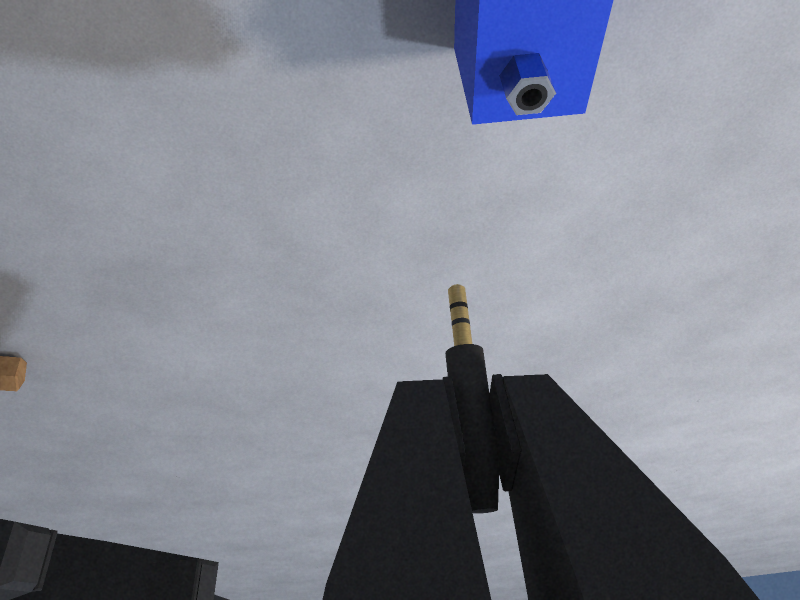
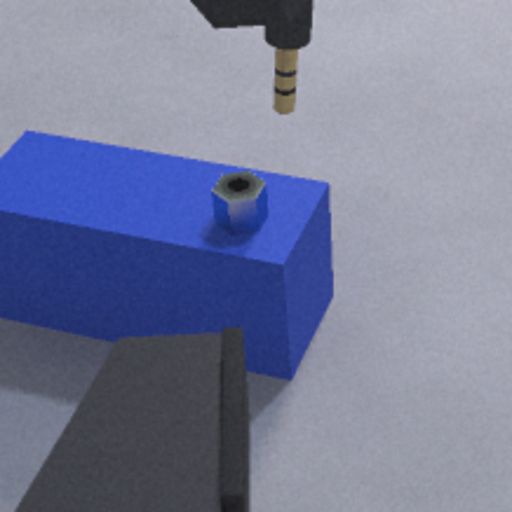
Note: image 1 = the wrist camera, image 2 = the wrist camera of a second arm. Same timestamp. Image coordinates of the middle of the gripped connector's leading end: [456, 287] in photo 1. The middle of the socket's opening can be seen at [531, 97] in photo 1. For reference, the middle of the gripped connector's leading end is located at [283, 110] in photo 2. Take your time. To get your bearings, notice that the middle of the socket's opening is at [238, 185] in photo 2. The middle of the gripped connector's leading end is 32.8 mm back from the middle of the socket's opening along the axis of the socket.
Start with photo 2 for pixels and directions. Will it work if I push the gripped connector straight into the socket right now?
No. Swing the gripped connector's rear end 5.1° to the left and 4.0° further from the camera, pivoting on its leading end. Shift the gripped connector 8.7 mm to the left and 25.4 mm further from the camera. Then guide it straight in.
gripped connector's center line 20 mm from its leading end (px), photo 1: [467, 381]
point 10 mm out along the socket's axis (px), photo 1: [542, 129]
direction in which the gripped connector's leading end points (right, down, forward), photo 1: [-0.06, -0.88, 0.47]
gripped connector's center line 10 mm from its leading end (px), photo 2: [286, 58]
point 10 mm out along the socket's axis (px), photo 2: [234, 141]
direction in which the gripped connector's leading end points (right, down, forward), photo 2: [-0.08, 0.78, 0.62]
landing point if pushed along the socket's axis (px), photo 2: [293, 268]
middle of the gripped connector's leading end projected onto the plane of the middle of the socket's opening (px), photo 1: [436, 172]
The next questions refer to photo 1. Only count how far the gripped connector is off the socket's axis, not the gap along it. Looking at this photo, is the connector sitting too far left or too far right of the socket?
It's sitting too far left.
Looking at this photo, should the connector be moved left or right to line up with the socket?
It should be moved right.
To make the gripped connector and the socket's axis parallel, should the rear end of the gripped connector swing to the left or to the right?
right
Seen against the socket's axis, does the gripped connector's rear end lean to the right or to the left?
left
